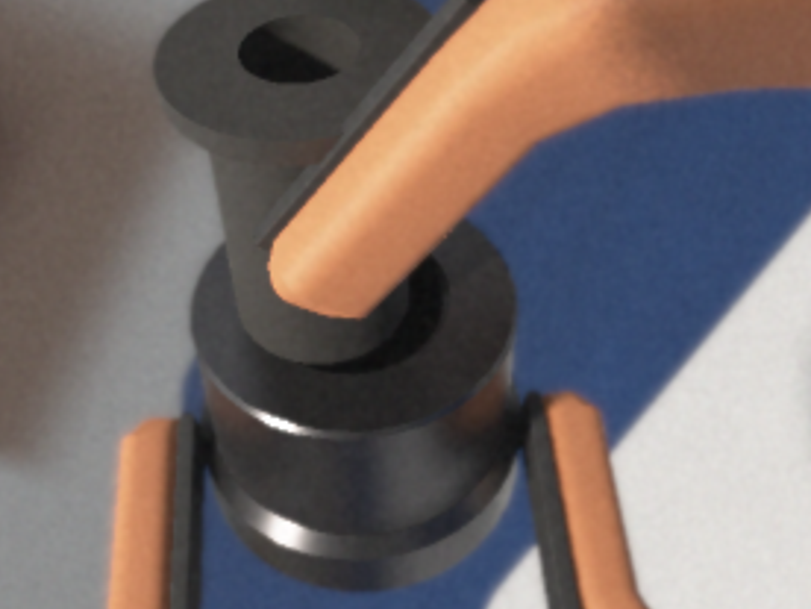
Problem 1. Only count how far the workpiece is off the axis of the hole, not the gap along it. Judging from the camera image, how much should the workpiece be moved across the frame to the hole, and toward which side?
2.5 mm toward the right
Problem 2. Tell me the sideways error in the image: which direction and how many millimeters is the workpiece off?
Left, 2.5 mm
